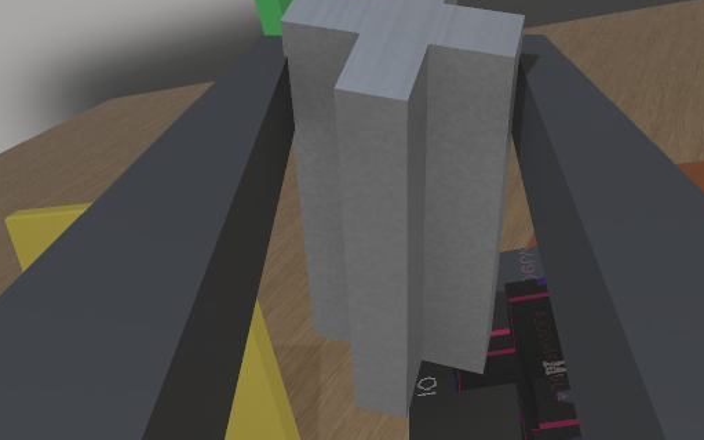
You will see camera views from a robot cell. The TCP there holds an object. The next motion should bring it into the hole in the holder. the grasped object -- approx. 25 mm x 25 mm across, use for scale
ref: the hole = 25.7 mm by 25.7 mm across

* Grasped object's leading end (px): [403, 332]
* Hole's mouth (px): [539, 353]
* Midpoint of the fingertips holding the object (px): [402, 68]
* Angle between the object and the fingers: 73 deg
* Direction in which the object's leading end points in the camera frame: [0.01, 0.80, 0.60]
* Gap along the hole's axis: 5.2 mm
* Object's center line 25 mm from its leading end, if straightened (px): [354, 219]
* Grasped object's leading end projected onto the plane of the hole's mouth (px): [412, 352]
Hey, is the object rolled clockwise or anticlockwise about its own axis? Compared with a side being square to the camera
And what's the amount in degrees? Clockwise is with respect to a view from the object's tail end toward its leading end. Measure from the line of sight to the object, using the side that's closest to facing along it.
Clockwise, 14 deg
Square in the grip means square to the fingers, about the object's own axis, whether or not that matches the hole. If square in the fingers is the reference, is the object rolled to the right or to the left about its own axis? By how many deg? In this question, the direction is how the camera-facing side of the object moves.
Left, 14 deg
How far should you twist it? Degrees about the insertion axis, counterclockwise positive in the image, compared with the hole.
+14
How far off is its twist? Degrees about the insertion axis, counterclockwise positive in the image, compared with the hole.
-14
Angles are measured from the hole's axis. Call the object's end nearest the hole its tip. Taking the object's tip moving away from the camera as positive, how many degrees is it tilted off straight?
5°
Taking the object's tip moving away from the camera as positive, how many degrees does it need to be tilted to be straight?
-5°
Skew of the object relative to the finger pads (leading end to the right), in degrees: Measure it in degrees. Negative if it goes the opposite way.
0
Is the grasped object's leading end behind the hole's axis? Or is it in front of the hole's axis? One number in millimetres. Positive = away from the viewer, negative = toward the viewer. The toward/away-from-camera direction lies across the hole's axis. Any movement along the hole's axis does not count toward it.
7.8
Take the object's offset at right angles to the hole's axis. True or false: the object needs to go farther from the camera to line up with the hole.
False
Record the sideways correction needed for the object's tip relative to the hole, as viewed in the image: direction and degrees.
Right, 14°
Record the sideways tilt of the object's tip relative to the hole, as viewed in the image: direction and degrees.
Left, 14°
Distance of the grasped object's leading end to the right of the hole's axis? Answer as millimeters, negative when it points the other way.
-17.6
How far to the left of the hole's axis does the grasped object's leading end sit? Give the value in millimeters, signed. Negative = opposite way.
17.6
